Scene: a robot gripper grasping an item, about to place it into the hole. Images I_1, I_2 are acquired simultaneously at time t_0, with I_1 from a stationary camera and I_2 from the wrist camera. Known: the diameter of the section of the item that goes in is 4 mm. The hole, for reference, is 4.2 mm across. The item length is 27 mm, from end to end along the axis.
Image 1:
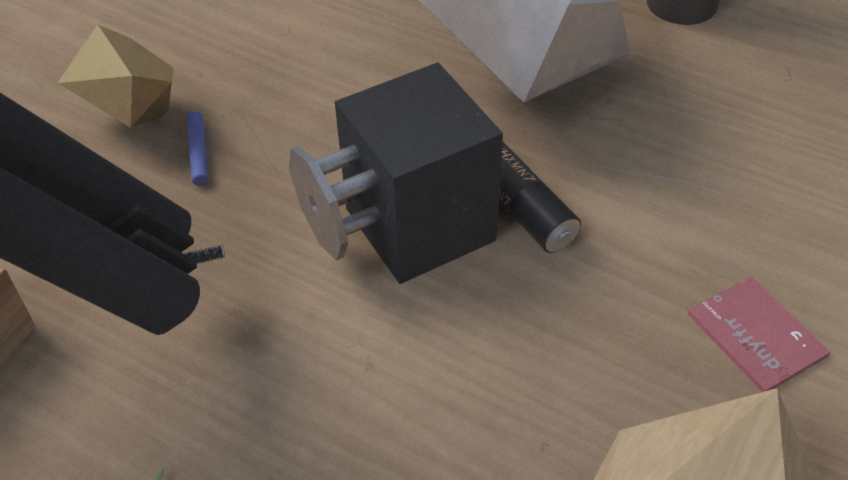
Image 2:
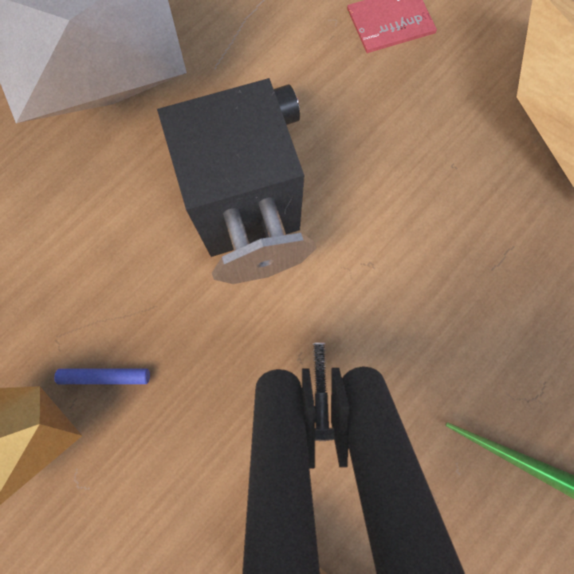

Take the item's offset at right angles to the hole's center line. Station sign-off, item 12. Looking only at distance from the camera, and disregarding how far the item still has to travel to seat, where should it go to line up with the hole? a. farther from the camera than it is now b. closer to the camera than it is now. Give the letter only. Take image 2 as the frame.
a
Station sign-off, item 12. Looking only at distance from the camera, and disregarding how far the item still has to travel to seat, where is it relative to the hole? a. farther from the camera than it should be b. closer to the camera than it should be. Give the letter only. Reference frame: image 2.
b
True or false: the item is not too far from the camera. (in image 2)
True
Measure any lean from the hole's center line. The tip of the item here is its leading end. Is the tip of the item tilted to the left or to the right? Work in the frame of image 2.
The tip is tilted to the right.
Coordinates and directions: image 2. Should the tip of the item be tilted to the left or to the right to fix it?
The tip should be tilted to the left.
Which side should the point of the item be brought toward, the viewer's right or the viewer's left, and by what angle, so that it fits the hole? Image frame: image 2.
The viewer's left, 16°
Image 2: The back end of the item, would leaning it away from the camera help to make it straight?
No
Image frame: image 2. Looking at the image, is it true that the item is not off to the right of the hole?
No
